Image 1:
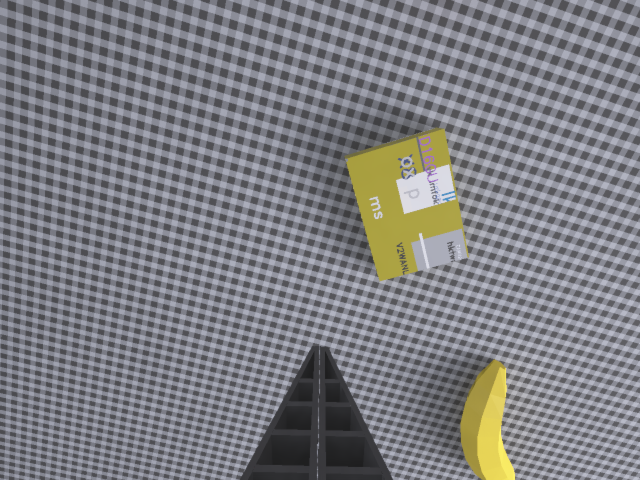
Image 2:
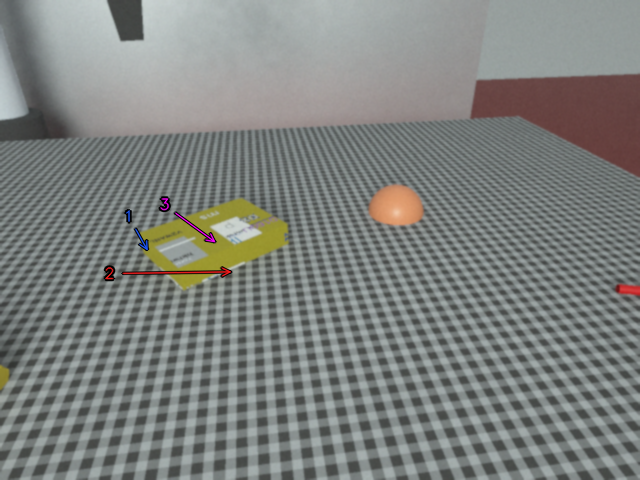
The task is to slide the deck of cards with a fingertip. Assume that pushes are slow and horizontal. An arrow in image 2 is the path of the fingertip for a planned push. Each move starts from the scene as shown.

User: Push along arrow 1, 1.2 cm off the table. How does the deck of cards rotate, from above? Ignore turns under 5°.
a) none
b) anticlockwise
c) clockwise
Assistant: b

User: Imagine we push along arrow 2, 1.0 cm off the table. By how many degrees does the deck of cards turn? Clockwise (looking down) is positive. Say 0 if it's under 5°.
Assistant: -35
